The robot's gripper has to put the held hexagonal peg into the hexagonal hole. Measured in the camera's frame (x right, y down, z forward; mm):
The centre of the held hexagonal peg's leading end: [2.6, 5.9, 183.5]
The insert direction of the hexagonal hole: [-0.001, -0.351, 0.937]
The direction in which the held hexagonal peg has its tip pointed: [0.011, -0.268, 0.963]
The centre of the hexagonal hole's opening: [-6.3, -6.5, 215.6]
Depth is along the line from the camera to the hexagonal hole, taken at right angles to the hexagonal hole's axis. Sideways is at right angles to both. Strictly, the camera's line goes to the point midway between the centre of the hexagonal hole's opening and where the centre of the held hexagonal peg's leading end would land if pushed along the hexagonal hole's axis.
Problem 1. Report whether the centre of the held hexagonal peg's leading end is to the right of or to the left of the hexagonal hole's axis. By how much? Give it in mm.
Right, 8.9 mm
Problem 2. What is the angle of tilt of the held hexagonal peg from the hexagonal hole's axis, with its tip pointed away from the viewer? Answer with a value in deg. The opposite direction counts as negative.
5
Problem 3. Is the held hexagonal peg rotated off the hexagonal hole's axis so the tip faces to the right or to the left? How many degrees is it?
Right, 1°
